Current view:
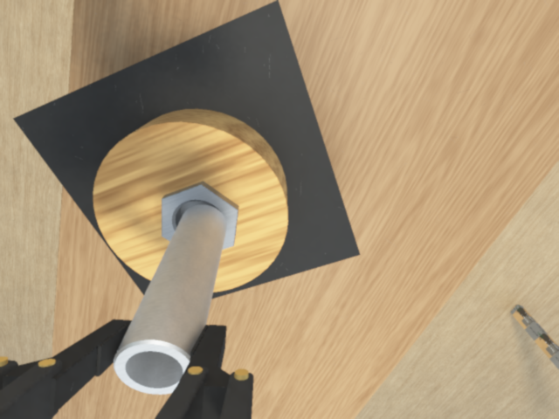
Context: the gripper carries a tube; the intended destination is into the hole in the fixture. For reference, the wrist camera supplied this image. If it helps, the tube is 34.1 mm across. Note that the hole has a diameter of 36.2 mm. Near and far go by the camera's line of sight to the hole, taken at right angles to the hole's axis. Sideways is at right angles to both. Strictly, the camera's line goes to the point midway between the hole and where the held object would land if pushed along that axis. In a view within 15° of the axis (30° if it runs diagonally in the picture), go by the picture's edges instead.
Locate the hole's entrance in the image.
(198, 223)

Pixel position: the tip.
(204, 224)

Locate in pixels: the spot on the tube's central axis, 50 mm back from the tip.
(190, 265)

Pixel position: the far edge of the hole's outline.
(191, 241)

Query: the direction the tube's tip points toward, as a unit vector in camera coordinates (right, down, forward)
[-0.03, -0.46, 0.89]

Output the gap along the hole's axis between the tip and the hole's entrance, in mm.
1.5 mm

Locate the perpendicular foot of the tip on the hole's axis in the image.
(198, 224)

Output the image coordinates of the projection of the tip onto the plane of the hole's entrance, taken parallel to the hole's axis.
(204, 223)

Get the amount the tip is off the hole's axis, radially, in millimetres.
4.3 mm
